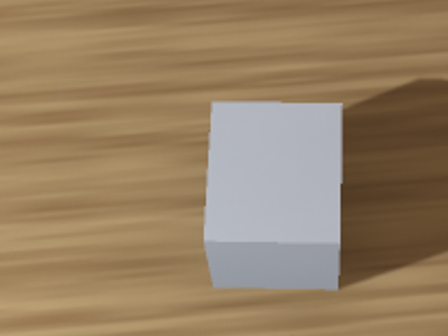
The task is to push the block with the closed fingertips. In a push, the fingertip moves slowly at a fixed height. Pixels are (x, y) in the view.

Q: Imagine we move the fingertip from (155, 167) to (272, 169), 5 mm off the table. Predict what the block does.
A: It slides, and turns clockwise by about 45° (seen from above).
